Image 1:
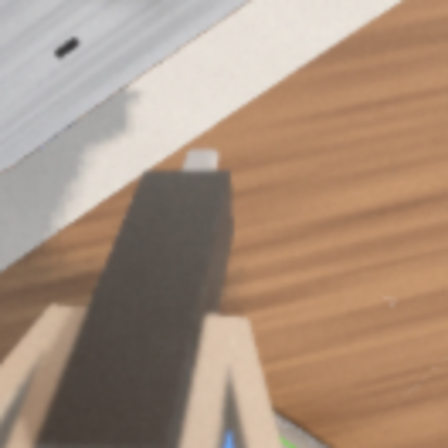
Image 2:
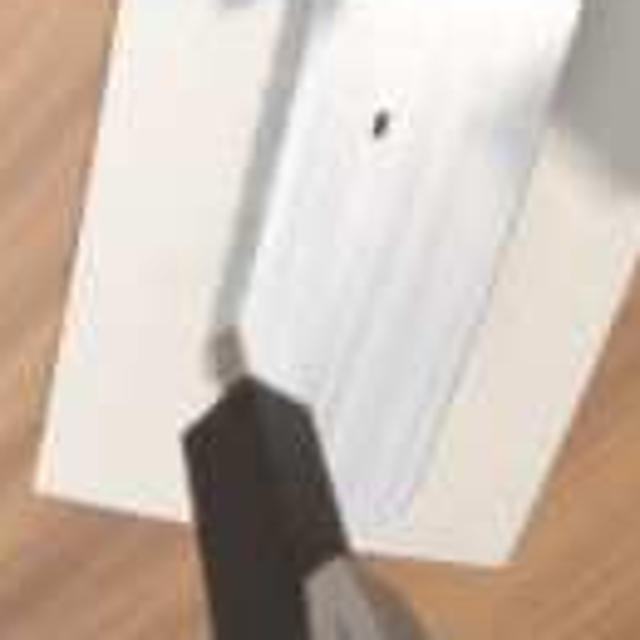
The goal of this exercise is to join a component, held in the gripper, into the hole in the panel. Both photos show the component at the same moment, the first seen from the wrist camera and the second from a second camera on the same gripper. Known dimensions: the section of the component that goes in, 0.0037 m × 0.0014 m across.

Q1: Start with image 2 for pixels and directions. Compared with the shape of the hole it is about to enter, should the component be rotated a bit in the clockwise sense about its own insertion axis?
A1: No
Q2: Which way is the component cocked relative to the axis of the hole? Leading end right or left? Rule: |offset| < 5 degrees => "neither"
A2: left
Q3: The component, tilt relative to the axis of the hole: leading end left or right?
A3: left
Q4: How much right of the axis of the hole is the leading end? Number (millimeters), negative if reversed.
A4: -13.1
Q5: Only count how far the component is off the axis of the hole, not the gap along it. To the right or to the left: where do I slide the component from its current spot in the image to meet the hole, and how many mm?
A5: To the right, 13.1 mm
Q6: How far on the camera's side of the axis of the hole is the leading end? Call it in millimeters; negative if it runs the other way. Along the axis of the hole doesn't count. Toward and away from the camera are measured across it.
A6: -9.3
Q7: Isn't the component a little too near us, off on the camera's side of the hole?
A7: No
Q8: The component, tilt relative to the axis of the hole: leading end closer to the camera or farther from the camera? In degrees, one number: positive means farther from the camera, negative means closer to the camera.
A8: +7
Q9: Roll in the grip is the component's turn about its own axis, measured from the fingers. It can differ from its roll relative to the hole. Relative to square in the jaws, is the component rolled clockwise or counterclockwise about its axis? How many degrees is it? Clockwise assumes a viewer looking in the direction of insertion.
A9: Hard to tell from this view: somewhere between 22 degrees clockwise and 9 degrees counterclockwise. A closer look or another angle would help.
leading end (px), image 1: (203, 153)
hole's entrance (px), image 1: (66, 48)
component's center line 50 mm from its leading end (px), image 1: (133, 390)
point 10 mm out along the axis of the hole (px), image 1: (68, 77)
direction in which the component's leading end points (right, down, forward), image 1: [0.03, -0.42, 0.91]
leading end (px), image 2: (225, 334)
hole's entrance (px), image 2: (380, 125)
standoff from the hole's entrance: 26.1 mm
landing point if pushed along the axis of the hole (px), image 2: (253, 181)
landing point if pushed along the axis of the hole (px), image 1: (179, 67)
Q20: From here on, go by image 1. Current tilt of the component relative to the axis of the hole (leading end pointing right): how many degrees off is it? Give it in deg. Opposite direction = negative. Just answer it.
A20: +13
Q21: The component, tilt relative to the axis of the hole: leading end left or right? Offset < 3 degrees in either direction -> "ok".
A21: right
